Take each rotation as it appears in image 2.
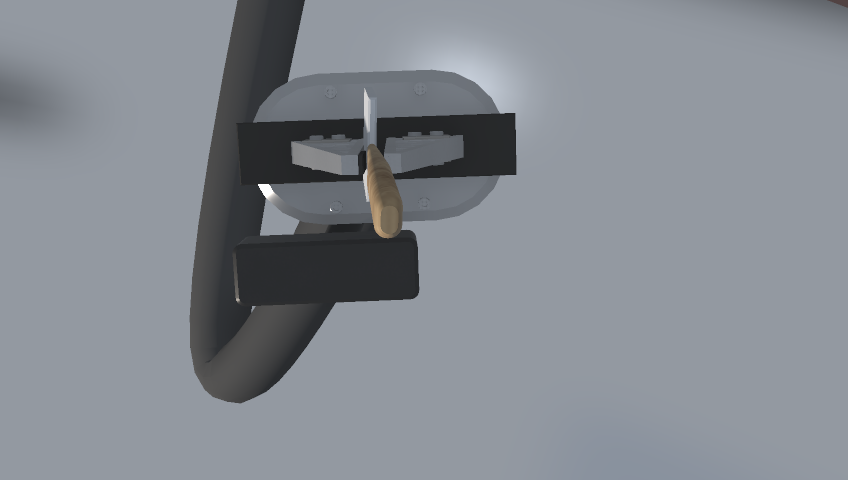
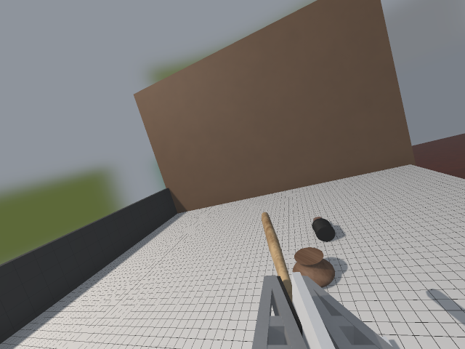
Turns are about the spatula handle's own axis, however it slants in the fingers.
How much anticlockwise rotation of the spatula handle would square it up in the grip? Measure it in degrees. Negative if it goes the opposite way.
-4
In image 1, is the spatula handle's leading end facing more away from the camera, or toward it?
toward
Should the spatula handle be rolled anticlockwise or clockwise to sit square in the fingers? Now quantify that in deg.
clockwise, 4°
